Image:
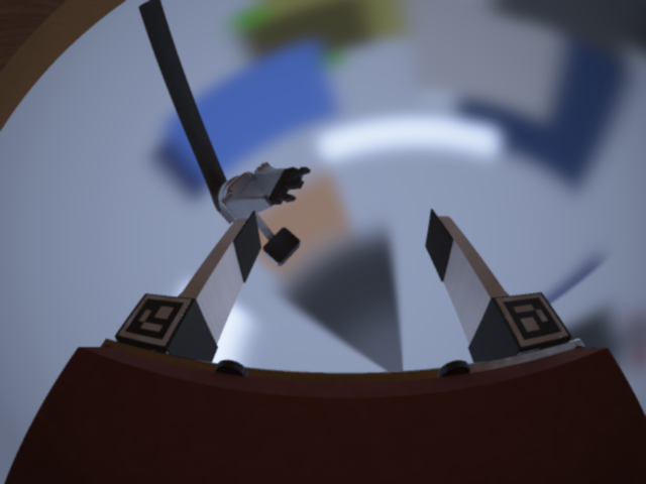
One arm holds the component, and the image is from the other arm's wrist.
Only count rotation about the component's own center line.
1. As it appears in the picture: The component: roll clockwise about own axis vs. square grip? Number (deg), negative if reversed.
-19
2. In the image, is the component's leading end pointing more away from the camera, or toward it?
toward
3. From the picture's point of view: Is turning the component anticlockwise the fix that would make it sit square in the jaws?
no
